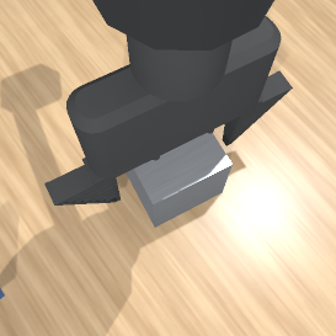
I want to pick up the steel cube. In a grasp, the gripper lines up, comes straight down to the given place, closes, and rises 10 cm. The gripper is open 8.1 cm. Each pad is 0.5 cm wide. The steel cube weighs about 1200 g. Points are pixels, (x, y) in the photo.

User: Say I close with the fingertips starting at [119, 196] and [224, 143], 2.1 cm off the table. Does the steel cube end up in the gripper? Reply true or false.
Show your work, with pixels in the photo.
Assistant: Way in: clear.
The fingers overlap it by 3.3 cm from their tips.
Width at the pads: 5.3 cm
Once gripped, the pads press on it head-on.
Weight: about 1200 g
Center of mass: [171, 163], 0.2 cm horizontally from the middle of where it's gripped
The pads can hold that.
Answer: true
